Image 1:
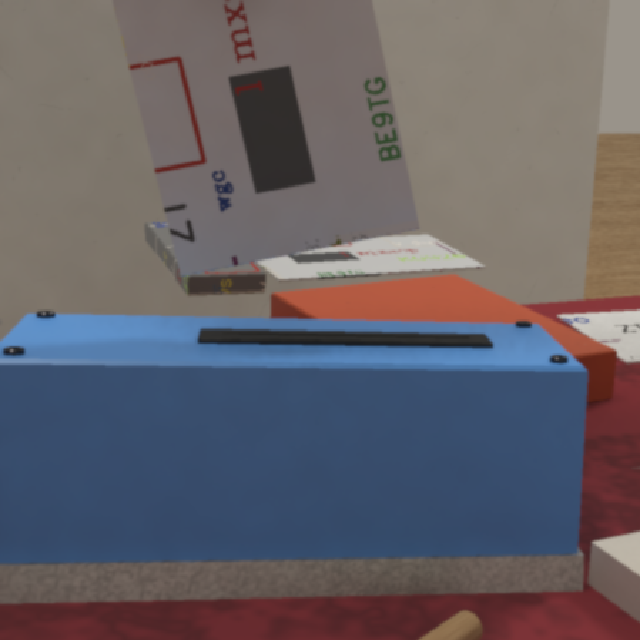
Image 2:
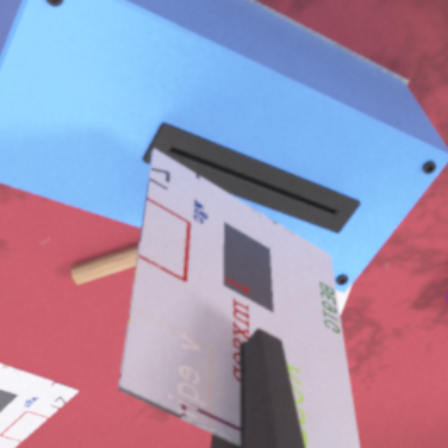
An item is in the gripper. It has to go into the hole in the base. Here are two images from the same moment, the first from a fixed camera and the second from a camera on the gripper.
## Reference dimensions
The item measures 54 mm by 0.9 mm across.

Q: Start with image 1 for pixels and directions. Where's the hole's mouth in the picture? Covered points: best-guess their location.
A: [347, 335]

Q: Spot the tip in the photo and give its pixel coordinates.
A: [301, 252]

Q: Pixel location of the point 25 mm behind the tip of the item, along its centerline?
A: [276, 142]

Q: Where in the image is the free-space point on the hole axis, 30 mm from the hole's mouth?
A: [351, 203]

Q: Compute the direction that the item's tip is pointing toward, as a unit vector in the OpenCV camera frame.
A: [0.18, 0.96, 0.23]

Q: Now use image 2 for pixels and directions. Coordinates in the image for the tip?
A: [246, 205]

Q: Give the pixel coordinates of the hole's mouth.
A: [258, 184]

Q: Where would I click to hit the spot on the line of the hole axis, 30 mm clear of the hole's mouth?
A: [286, 253]

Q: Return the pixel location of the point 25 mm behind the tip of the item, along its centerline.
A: [247, 260]

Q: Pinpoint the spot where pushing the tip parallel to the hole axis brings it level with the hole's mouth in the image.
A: [230, 164]

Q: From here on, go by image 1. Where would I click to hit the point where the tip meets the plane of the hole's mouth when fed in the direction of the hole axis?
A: [299, 332]

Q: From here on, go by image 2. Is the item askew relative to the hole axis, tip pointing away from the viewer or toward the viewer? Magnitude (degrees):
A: Away, 10 degrees

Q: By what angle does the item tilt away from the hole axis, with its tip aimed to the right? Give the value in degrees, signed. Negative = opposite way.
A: 9

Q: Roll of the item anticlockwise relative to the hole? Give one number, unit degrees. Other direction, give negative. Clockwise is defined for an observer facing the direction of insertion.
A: -4

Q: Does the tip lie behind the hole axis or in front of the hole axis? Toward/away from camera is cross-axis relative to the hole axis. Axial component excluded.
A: In front

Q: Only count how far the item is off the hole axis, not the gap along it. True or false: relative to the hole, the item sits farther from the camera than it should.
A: False

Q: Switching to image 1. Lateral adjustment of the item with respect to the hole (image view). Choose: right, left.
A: Right

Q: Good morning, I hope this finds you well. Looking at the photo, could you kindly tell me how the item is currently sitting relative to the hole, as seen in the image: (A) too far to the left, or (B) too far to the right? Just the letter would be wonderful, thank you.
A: A
